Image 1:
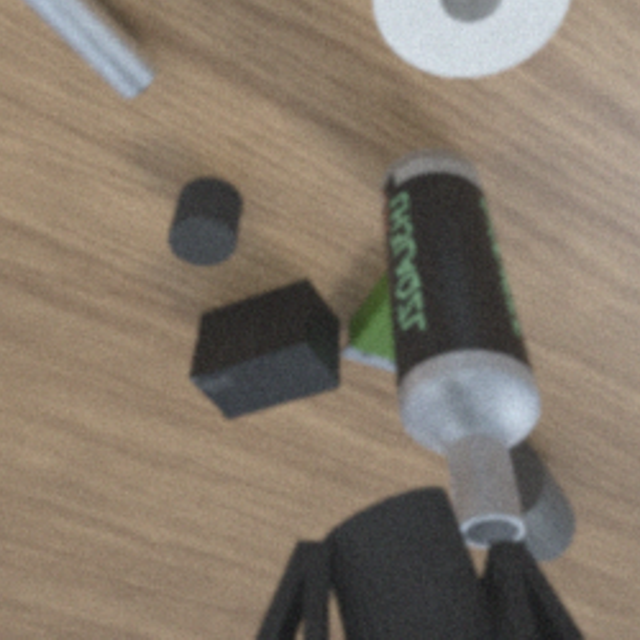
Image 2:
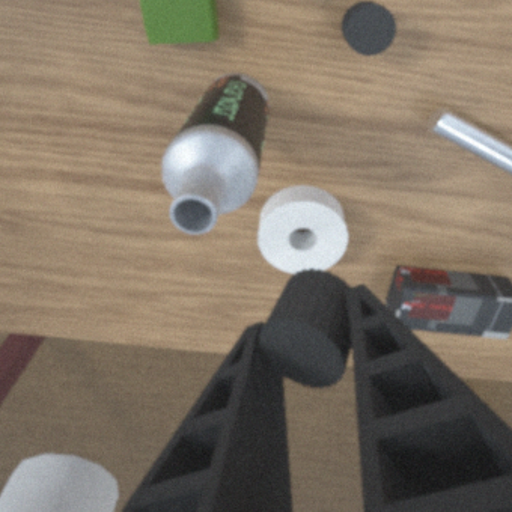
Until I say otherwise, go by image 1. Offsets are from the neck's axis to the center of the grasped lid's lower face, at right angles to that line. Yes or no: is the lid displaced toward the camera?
Yes
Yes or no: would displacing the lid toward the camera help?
No
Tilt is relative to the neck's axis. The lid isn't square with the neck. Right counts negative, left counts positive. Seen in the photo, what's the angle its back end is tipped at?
-16°
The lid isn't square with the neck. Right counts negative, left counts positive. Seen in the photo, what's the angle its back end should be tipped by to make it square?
16°
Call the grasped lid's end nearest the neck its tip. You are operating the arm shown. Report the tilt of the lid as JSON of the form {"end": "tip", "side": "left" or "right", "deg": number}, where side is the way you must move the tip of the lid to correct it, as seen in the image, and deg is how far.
{"end": "tip", "side": "right", "deg": 16}
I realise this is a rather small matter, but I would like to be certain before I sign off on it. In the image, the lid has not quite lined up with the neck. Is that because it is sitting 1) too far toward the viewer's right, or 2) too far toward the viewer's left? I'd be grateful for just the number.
2
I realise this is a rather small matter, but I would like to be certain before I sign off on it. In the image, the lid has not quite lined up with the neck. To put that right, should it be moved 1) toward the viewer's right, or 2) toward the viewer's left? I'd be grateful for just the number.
1
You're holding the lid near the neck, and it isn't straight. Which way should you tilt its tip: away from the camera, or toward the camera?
away
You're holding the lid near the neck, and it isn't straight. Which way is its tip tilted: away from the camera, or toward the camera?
toward
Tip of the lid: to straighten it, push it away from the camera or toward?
Away
